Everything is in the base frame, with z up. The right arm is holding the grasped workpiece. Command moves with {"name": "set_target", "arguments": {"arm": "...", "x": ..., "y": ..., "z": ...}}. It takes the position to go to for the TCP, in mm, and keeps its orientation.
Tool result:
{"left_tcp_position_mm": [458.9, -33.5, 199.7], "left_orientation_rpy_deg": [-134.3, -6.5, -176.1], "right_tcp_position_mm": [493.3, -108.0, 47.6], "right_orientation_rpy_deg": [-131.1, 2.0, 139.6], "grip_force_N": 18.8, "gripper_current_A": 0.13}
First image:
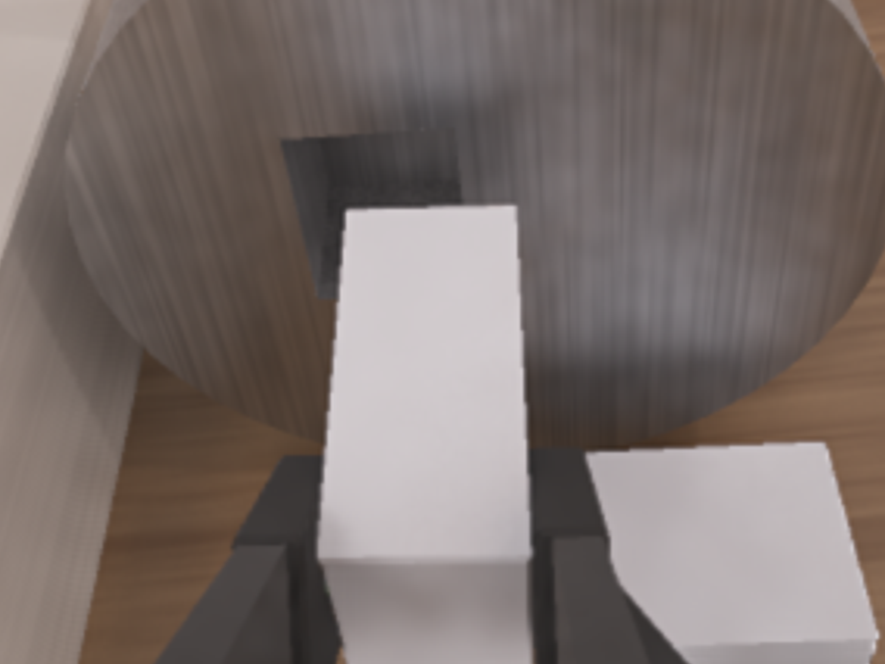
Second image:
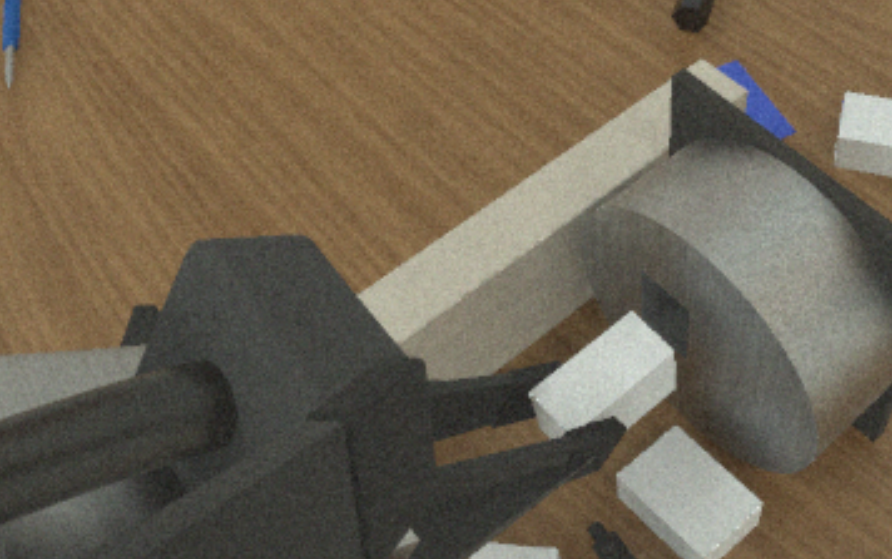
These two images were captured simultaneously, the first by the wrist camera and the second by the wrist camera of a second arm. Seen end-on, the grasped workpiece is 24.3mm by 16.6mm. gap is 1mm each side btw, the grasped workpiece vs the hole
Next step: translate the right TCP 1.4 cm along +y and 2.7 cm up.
{"name": "set_target", "arguments": {"arm": "right", "x": 493.3, "y": -94.0, "z": 74.6}}
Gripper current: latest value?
0.13 A
